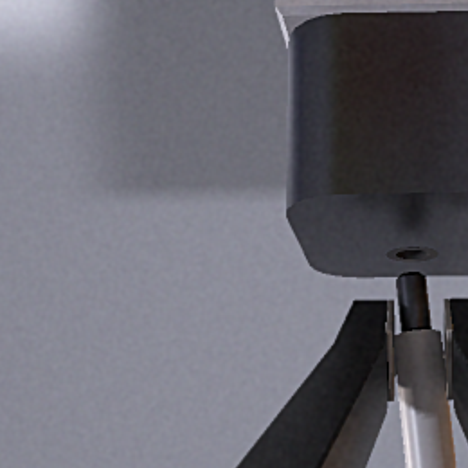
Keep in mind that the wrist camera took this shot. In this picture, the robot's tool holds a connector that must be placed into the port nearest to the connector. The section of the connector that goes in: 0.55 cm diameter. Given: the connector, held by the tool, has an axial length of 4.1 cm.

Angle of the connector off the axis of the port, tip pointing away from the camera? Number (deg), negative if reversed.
-1

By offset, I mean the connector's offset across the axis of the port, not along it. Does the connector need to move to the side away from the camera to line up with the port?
Yes

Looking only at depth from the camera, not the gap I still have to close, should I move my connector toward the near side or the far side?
Toward the far side.

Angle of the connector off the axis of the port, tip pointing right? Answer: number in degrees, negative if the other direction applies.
-5
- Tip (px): x=410, y=274
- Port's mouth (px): x=412, y=254
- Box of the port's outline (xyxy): [395, 249, 429, 259]
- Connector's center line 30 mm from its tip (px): x=428, y=442
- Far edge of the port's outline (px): x=412, y=259
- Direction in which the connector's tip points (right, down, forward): [-0.11, -0.98, 0.18]
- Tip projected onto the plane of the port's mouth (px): x=410, y=251
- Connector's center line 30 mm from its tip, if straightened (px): x=412, y=443
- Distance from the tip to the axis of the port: 2.2 mm
